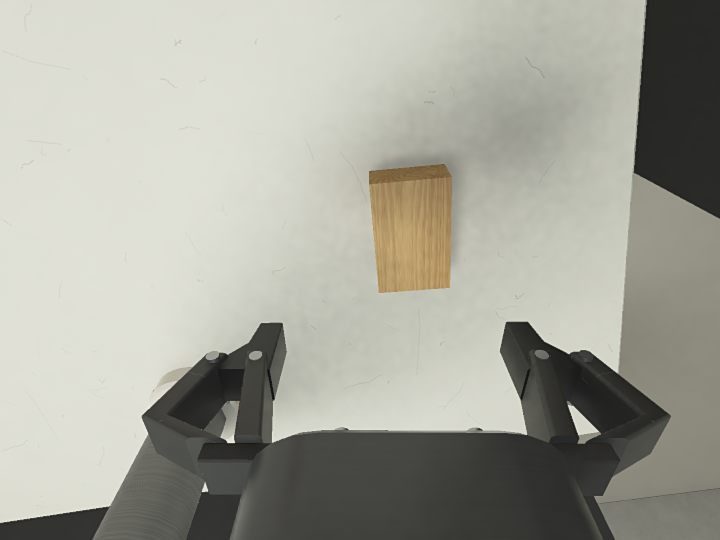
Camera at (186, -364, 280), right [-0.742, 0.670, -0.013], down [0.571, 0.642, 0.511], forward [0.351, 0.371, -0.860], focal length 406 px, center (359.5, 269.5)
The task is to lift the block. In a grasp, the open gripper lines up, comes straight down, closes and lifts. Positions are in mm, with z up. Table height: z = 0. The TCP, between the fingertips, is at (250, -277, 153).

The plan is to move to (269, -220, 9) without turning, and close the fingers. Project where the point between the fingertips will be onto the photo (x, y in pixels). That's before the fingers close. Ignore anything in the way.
(410, 271)

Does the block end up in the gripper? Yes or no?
Yes

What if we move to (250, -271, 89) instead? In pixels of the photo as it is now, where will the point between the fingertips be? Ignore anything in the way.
(393, 267)

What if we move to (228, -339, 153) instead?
(323, 193)
